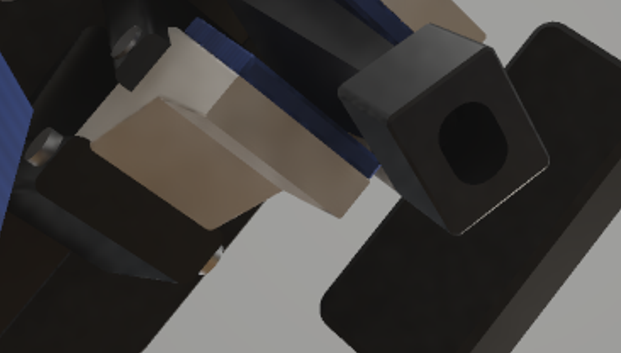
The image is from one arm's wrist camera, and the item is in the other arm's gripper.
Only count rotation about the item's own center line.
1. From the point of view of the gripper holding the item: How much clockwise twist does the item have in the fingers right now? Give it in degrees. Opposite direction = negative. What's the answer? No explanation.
-17
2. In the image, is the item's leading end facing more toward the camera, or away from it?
Toward
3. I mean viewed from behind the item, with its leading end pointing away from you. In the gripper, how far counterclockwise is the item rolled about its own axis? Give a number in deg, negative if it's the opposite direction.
17
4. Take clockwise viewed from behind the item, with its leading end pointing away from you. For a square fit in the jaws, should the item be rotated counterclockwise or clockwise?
Clockwise
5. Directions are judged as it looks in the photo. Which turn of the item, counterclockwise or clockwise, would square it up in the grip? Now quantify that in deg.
17° counterclockwise
